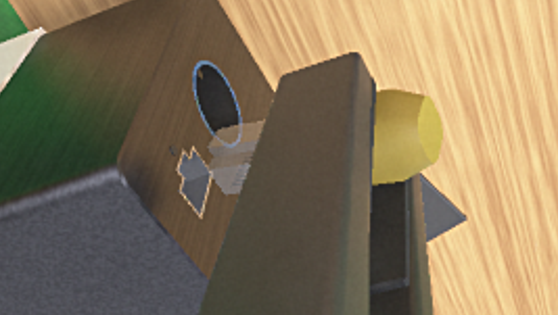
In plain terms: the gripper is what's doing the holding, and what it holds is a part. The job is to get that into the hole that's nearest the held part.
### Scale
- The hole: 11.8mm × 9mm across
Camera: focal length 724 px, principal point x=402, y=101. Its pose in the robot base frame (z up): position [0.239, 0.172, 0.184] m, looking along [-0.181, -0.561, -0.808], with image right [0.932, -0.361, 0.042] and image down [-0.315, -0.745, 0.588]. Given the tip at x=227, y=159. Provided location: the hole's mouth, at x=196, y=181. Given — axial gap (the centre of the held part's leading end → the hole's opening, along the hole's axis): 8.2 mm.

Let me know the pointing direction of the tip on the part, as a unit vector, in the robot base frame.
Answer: [-0.97, 0.00, -0.26]

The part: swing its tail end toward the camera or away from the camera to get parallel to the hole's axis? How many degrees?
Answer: 13° away

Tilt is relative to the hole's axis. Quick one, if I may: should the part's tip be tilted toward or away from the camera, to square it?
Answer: Toward

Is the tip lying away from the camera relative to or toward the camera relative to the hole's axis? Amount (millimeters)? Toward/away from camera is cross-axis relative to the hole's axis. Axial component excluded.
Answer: 2 mm toward

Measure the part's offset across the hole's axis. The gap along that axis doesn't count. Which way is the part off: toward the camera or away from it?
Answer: Toward the camera, 2 mm.

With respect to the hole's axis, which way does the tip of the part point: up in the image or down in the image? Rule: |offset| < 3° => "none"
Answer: Up

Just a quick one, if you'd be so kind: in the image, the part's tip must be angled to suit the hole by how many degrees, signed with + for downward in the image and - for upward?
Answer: +8°

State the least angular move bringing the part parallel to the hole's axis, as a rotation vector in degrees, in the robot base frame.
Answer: [0, 15, 0]

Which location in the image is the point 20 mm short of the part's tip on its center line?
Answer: x=319, y=145

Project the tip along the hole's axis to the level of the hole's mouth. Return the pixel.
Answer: x=188, y=173

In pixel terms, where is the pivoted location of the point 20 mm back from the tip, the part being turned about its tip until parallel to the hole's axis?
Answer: x=324, y=126
